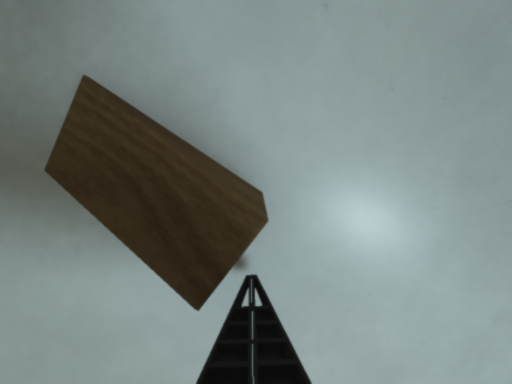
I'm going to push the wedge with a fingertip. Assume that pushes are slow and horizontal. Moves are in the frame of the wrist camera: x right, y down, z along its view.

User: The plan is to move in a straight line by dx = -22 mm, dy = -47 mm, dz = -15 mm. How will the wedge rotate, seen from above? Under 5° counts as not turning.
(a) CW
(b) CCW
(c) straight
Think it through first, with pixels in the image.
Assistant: The push goes from (251, 280) to (210, 204).
In the image, it goes mostly up.
The center of mass is at (174, 203). Projected to the push's height, it's at (177, 200).
The push's line passes right of the center of mass.
Pushing up, right of the center of mass, turns it counterclockwise.
Answer: b

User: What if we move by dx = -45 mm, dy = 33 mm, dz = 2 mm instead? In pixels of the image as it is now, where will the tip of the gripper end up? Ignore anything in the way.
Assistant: (179, 331)

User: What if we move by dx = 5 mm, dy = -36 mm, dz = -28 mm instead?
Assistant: (261, 230)
